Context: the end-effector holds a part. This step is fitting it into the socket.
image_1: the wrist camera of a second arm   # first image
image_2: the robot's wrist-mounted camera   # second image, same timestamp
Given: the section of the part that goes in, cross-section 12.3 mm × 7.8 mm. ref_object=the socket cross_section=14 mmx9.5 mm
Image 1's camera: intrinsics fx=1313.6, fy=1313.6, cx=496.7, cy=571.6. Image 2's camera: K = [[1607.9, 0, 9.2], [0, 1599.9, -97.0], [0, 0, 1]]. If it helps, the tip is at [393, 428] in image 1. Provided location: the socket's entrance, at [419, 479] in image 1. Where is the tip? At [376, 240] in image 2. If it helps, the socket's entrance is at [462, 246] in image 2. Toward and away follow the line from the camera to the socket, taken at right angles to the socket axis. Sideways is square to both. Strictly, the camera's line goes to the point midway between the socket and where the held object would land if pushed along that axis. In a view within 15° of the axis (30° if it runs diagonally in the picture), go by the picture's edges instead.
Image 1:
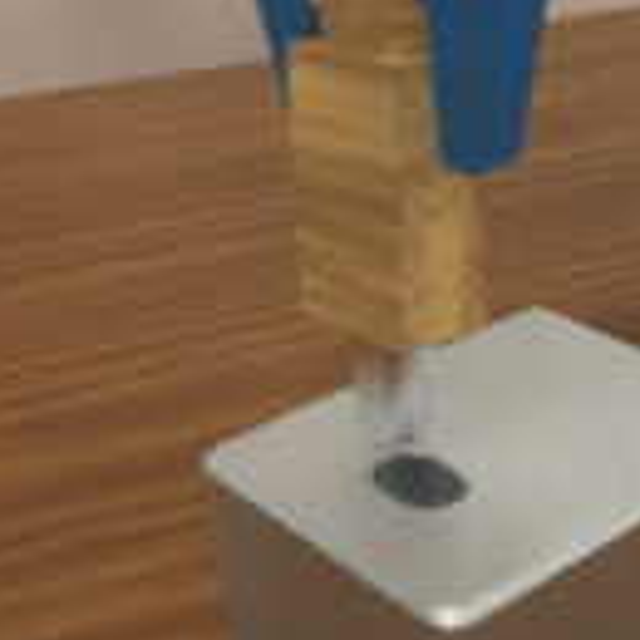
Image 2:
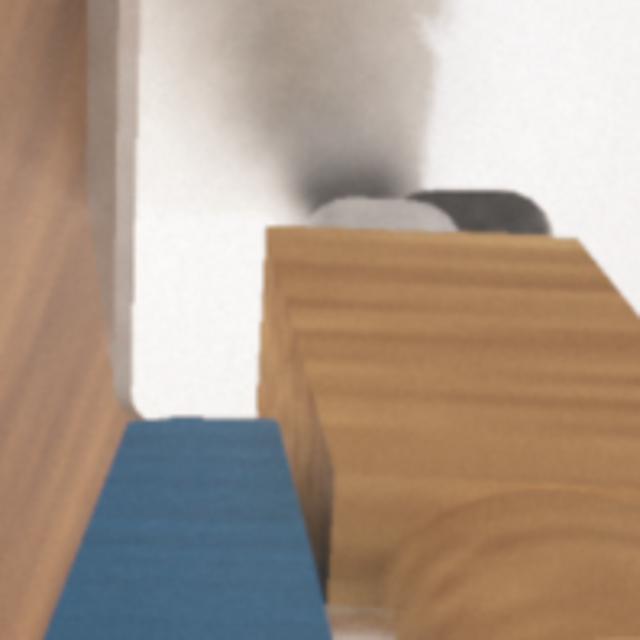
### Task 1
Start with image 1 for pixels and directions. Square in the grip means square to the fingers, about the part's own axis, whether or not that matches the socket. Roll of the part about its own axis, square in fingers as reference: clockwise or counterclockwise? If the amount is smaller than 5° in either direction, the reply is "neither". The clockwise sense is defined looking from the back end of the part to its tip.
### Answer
neither
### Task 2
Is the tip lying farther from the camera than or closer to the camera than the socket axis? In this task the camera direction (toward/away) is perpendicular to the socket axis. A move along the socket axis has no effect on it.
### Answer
farther
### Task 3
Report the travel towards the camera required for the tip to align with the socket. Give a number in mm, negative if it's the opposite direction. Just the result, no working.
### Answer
7.7
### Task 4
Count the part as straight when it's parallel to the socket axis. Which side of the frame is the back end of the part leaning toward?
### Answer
Right
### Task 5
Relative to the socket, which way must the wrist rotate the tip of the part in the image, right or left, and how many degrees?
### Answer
Right, 3 degrees
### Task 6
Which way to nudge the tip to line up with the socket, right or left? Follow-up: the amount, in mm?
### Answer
right, 3.0 mm
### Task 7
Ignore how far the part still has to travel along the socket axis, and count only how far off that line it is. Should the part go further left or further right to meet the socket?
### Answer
right
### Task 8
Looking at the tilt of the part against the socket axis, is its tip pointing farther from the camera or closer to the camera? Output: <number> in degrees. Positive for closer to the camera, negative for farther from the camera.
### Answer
7
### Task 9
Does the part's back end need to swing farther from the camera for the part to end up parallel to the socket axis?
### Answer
no
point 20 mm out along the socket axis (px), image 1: [411, 340]
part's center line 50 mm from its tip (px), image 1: [385, 24]
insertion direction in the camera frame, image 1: [0.01, 0.80, 0.60]
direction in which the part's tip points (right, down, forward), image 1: [-0.02, 0.87, 0.49]
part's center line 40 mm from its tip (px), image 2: [506, 525]
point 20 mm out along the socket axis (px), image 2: [548, 388]
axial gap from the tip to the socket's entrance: 3.5 mm
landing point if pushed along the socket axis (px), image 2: [365, 219]
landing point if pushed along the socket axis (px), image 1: [394, 450]
